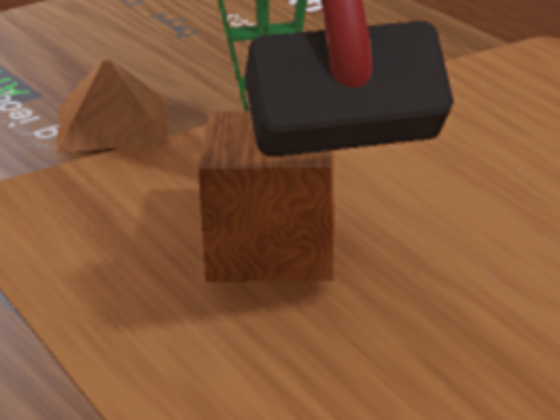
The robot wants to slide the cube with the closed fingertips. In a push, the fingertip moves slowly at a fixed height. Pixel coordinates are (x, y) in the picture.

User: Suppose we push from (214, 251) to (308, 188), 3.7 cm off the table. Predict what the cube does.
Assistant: It slides, and turns counterclockwise by about 20° (seen from above).

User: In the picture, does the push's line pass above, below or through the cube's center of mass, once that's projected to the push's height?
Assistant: Below it

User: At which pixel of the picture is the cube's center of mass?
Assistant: (270, 194)

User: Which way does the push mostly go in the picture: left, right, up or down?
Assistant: right
